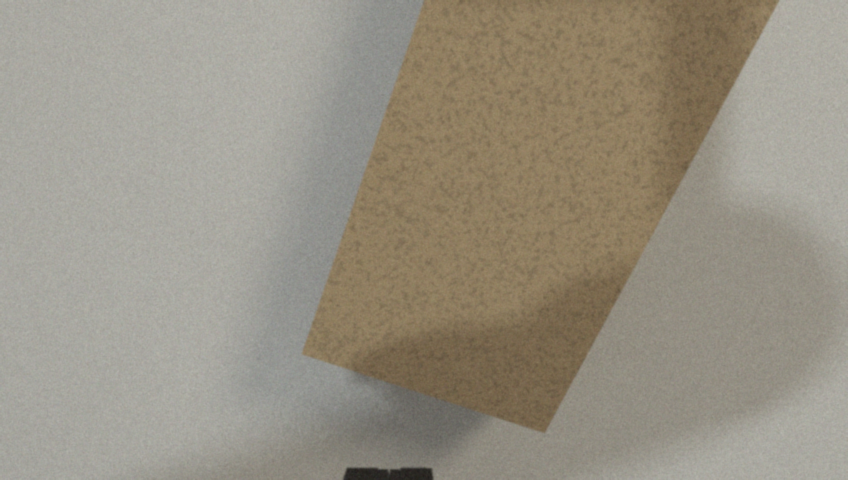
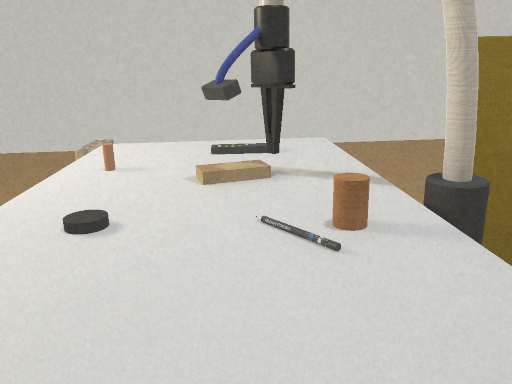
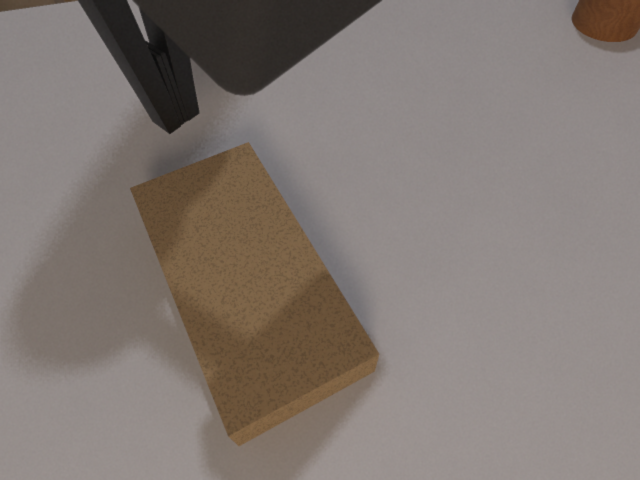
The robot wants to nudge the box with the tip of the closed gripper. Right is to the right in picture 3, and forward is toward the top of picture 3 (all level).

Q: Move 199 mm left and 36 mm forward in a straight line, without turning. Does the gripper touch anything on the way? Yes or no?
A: No
